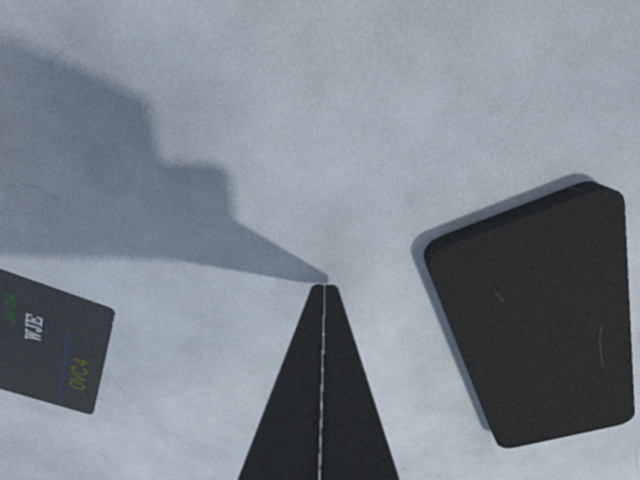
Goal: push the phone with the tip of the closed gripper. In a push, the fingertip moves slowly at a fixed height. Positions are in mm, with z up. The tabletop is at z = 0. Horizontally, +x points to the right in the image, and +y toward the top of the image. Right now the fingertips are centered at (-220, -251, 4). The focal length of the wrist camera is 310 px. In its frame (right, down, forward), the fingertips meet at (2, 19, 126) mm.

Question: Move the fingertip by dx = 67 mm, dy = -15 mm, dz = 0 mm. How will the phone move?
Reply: It slides, and turns clockwise by about 10° (seen from above).

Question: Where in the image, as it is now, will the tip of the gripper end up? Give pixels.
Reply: (483, 318)

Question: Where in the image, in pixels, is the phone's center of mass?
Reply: (539, 344)

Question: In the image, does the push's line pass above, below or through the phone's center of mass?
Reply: Above it
